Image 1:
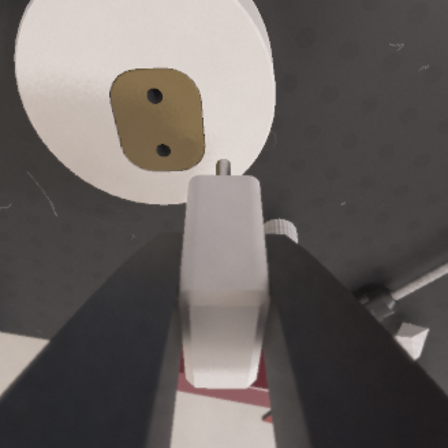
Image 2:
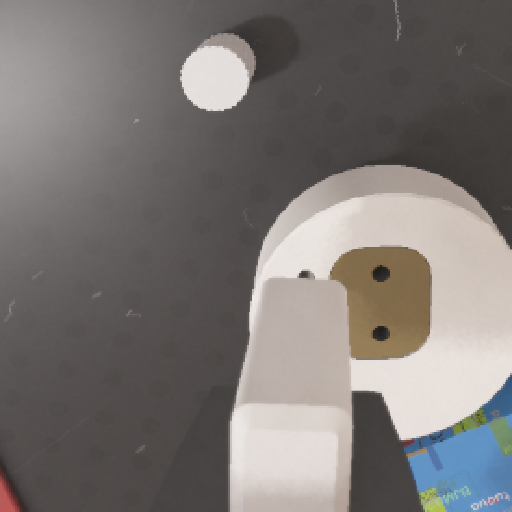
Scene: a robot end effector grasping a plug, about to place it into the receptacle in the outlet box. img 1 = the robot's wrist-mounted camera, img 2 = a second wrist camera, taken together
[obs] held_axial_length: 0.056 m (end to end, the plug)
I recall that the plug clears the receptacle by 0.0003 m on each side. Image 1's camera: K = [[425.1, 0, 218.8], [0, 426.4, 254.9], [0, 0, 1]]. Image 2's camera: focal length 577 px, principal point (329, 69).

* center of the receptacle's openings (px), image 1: (159, 124)
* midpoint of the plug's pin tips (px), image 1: (222, 189)
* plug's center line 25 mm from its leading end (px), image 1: (222, 249)
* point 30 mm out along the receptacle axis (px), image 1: (143, 179)
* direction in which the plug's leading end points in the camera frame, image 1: [0.01, -0.74, 0.67]
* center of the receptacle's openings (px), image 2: (380, 304)
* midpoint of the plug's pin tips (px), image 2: (304, 313)
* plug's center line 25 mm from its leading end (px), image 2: (298, 386)
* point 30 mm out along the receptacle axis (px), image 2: (396, 384)
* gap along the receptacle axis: 19.2 mm
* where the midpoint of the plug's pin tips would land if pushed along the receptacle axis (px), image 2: (305, 269)
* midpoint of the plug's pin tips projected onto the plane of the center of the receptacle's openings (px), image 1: (224, 155)
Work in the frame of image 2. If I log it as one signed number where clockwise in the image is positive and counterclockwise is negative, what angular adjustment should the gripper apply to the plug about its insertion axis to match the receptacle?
-4°
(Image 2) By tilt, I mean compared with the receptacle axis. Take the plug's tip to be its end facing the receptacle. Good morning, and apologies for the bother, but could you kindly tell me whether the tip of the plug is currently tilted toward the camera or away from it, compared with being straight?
Away
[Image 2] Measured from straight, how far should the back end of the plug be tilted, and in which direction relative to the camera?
3°, away from the camera
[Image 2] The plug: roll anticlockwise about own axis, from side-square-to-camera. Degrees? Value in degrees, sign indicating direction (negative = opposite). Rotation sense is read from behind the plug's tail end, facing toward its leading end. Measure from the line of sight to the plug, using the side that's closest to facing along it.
2
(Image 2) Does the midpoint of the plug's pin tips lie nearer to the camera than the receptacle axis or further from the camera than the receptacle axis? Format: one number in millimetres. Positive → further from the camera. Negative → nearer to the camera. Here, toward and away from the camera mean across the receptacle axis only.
-13.2
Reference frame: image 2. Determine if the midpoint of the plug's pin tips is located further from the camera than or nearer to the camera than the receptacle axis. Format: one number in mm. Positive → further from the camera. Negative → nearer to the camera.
-13.2
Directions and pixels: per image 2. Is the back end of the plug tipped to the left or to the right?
left
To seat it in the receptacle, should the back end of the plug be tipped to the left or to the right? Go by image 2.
right
